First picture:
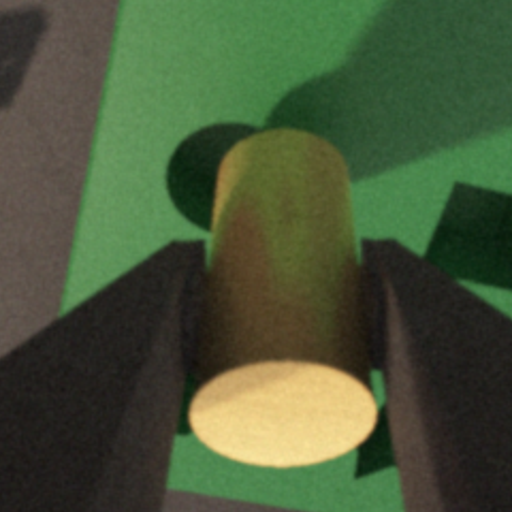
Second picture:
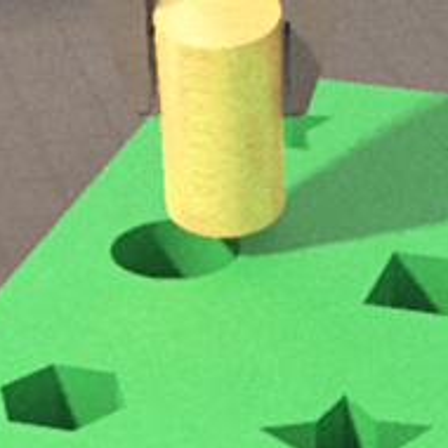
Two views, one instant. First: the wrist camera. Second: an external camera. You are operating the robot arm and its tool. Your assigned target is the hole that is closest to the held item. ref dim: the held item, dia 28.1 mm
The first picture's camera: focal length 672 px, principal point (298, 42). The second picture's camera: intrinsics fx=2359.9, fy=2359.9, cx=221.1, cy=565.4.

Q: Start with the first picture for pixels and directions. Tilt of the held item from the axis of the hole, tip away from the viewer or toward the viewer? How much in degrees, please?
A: 10° toward
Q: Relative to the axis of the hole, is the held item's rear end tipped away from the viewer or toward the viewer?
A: Away
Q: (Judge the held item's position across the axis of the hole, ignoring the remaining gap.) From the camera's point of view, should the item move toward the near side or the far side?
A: Toward the far side.
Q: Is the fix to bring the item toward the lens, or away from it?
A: Away from the lens, 7.3 mm.
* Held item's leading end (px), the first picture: (283, 180)
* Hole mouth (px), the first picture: (232, 181)
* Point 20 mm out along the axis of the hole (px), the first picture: (226, 236)
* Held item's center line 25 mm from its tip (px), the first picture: (283, 275)
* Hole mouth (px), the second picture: (175, 248)
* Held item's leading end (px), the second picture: (225, 201)
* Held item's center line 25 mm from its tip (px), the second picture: (221, 112)
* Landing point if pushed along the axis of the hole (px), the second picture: (226, 236)
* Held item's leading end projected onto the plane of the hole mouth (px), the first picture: (283, 157)
